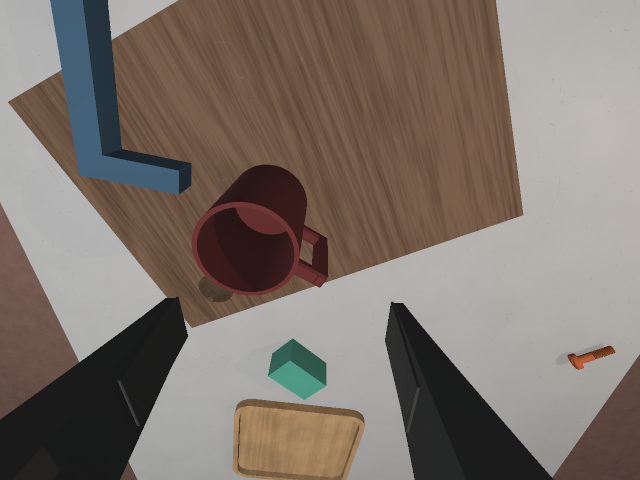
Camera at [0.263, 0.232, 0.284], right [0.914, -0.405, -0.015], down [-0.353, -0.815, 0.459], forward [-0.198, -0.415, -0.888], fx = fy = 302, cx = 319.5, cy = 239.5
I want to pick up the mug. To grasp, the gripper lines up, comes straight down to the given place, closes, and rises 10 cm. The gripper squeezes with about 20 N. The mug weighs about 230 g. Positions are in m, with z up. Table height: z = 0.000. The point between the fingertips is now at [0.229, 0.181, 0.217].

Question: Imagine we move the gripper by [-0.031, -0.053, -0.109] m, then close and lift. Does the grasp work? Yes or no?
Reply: No

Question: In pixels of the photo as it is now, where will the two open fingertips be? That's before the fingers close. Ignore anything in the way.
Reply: [256, 278] and [339, 279]

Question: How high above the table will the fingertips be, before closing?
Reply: 0.108 m
